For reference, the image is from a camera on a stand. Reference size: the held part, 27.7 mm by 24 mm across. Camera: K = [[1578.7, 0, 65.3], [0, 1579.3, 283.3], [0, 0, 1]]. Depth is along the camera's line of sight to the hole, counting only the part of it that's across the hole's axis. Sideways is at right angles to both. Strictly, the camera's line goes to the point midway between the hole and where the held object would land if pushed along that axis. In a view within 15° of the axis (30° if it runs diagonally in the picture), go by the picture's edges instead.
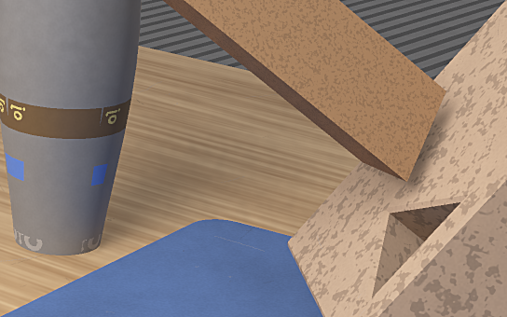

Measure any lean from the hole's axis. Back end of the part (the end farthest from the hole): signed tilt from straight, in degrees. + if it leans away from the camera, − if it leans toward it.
-2°
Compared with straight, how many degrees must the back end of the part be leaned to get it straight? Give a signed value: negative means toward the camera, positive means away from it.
+2°
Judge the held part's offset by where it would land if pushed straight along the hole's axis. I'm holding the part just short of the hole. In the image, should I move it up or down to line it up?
down
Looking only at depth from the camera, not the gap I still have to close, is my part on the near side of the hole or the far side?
It's on the far side.
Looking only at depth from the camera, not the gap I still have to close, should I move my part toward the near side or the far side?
Toward the near side.
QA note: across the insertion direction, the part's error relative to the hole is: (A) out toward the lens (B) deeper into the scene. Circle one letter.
B
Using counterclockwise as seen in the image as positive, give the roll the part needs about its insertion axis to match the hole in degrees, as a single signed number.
-42
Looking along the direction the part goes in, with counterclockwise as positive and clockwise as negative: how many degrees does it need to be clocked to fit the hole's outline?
-42°
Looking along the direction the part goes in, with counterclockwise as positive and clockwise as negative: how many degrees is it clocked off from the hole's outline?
42°
